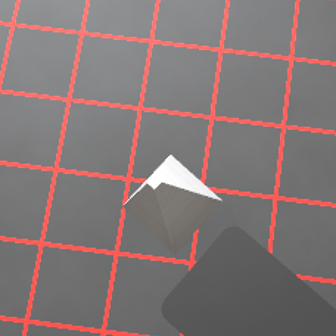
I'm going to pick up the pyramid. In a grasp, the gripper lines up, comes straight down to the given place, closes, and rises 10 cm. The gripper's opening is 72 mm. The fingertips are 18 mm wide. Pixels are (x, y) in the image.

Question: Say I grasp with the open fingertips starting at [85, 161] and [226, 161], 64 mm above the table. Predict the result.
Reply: It slips out as the fingers close.
